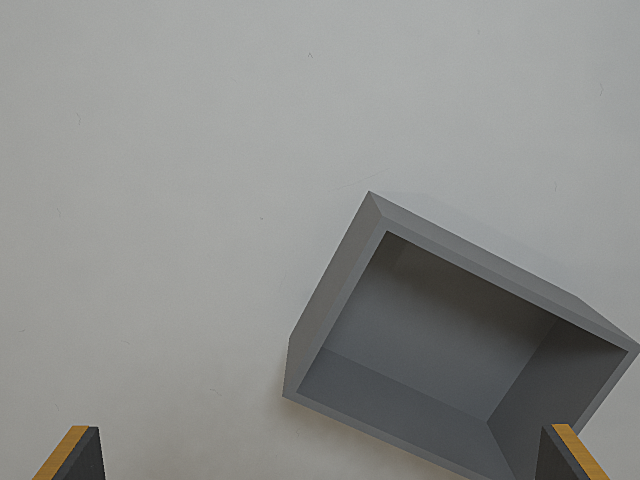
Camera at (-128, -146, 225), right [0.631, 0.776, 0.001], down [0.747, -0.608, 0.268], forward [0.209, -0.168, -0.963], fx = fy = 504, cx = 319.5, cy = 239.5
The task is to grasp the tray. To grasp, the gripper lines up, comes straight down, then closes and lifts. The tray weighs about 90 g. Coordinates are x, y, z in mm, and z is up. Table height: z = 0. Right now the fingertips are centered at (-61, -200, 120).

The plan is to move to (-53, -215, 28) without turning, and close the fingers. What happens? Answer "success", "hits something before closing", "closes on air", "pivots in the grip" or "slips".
success
